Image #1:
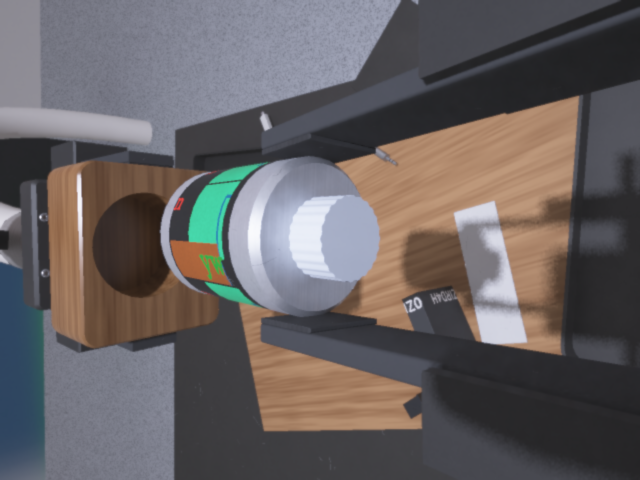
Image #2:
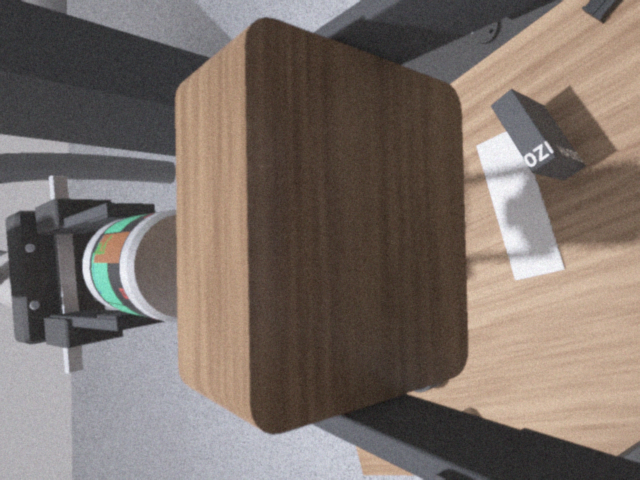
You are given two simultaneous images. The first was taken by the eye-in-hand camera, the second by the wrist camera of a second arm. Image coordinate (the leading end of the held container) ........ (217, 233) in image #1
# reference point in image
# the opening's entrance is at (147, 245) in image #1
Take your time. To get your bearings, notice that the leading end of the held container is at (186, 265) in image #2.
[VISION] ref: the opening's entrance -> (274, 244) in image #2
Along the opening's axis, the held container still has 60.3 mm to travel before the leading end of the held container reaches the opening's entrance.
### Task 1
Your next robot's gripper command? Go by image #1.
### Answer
Swing the held container's back end 5.8° farther from the camera, pivoting on its leading end. Shift the held container 6.5 mm down in the image and 4.0 mm farther from the camera. Then guide it straight in.
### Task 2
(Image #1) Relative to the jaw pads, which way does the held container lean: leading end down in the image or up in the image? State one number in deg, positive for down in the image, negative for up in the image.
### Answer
-3.4
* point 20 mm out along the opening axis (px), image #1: (169, 246)
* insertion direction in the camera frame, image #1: [-0.75, -0.03, 0.66]
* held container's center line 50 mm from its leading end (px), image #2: (137, 264)
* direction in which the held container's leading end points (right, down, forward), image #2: [0.69, -0.03, -0.72]
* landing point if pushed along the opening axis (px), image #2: (265, 268)
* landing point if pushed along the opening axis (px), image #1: (140, 231)
